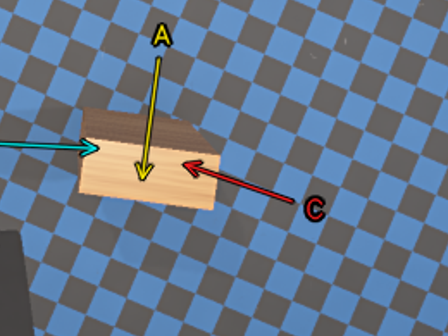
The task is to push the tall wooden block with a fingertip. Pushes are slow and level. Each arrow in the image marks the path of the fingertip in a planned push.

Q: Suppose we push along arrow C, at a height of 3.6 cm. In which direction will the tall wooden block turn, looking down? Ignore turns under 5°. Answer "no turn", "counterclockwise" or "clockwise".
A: no turn
